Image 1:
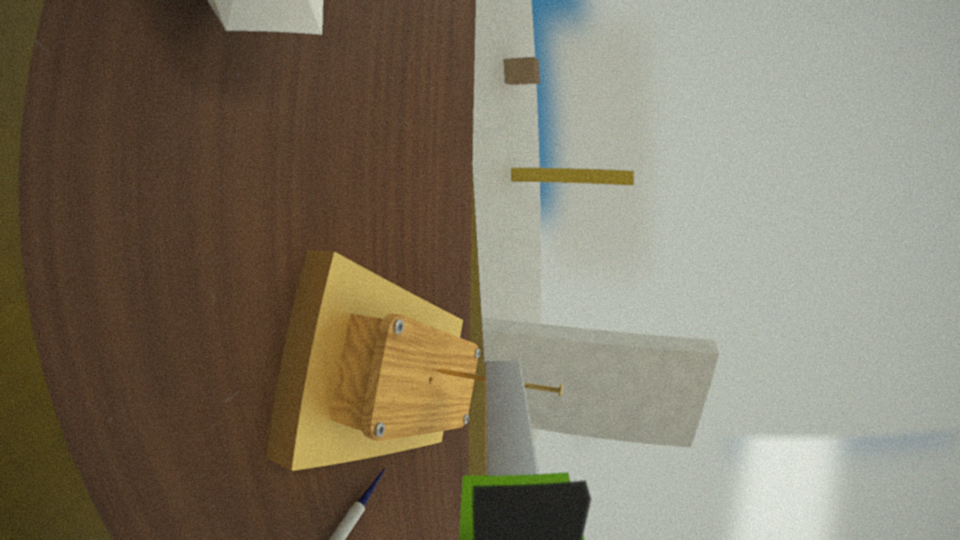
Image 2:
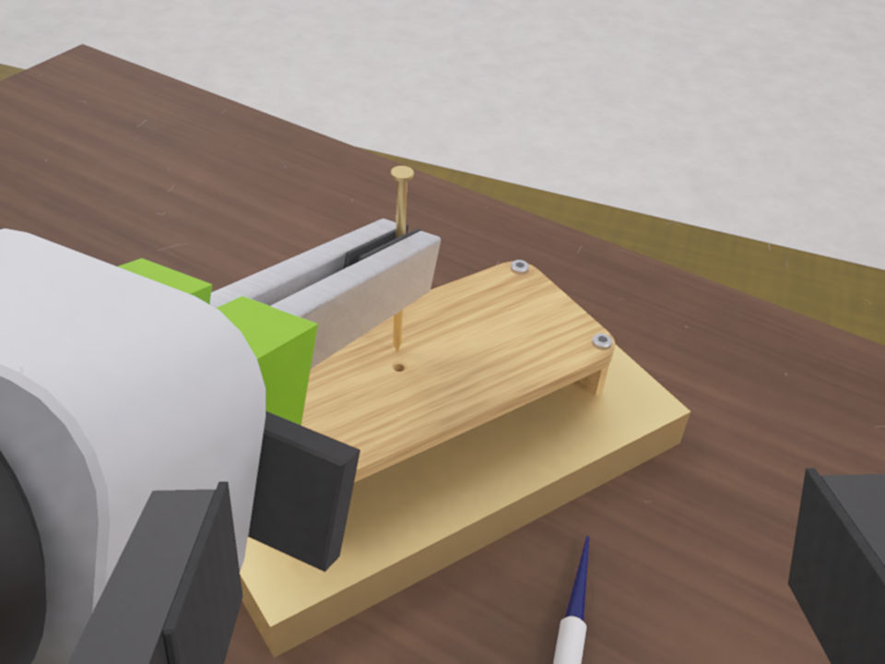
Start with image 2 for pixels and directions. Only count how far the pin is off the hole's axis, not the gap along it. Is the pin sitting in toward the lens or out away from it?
out
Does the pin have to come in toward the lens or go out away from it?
in
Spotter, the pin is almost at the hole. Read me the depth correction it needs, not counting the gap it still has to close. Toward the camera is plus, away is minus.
+6.2 mm
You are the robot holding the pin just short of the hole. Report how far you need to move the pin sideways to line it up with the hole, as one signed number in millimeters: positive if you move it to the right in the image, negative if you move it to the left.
+0.8 mm
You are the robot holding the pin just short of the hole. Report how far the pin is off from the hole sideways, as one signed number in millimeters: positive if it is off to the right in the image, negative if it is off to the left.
-0.8 mm
